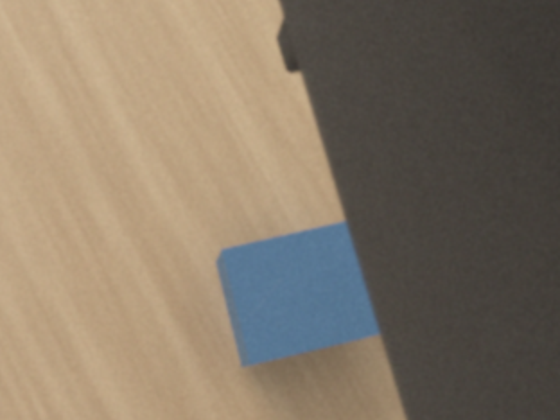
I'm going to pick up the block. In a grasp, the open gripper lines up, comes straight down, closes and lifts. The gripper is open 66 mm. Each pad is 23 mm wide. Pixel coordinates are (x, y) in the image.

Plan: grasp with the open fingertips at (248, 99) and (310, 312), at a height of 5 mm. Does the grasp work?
No.
